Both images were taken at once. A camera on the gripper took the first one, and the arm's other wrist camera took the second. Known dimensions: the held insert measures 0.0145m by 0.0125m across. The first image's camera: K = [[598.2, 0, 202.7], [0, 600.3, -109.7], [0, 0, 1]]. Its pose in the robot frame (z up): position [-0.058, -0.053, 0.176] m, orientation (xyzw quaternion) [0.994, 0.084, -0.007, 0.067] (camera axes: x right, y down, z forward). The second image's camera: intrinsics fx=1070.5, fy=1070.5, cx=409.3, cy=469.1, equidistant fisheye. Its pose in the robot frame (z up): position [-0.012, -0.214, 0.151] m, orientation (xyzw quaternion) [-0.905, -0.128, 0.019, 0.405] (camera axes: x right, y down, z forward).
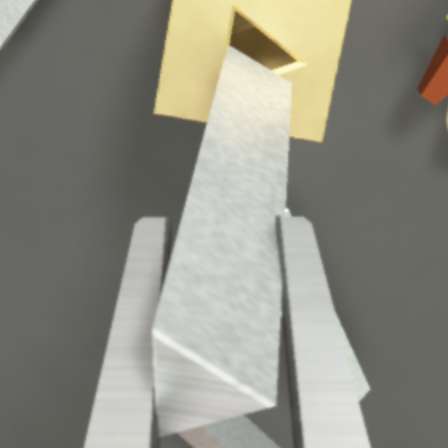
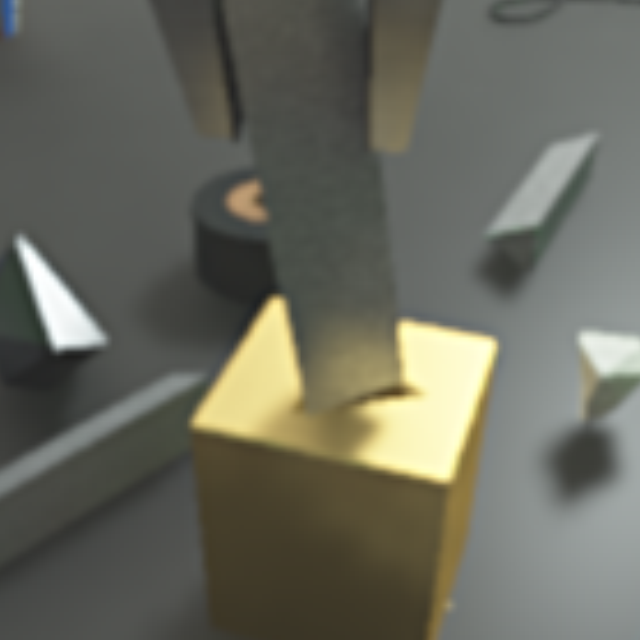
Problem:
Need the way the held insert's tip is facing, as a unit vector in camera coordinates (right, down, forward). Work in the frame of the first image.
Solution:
[0.17, -0.23, 0.96]
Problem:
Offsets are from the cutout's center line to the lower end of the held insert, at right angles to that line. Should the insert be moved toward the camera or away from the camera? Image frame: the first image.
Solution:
toward the camera
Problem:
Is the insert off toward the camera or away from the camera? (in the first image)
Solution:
away from the camera
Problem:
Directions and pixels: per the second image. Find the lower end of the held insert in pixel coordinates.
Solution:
[345, 381]
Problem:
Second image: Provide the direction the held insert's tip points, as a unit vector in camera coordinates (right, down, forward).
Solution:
[0.08, 0.67, 0.74]
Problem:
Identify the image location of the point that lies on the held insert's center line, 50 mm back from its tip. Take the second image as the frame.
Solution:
[288, 41]
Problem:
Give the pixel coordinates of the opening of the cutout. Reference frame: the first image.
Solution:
[251, 55]
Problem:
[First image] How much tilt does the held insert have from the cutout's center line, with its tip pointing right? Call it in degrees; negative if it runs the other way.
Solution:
9
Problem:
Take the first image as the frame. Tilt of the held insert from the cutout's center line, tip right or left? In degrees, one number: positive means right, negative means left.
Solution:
9
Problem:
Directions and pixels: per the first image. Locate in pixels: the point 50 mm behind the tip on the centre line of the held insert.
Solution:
[209, 303]
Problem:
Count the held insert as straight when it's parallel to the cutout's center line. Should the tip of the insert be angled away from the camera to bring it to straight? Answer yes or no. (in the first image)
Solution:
yes
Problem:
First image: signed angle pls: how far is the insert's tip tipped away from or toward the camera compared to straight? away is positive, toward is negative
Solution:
-5°
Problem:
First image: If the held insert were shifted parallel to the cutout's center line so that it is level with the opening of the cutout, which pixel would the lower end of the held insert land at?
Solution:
[248, 73]
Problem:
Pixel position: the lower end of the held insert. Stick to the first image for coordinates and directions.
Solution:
[249, 78]
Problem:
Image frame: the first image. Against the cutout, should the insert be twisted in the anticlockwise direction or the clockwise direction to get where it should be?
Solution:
clockwise
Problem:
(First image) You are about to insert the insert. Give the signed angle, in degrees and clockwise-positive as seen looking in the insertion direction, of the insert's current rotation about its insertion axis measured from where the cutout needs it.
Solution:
-10°
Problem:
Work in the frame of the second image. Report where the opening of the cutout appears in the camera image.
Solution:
[352, 379]
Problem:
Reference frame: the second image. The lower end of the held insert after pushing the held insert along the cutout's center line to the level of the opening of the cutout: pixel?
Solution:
[344, 396]
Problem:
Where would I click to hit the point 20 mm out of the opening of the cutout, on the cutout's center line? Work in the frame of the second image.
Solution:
[358, 256]
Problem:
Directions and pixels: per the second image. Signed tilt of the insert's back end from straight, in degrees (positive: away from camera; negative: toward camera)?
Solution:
-5°
